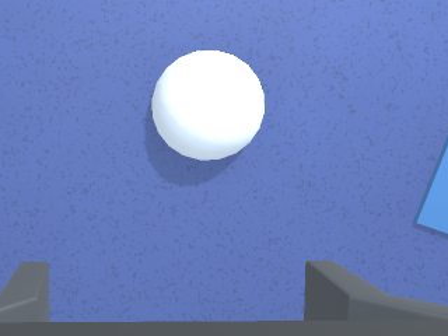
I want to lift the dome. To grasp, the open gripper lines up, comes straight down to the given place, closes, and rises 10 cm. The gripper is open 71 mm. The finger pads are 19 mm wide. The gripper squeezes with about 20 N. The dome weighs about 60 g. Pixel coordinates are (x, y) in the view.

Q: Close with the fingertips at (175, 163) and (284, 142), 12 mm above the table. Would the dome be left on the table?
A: Yes
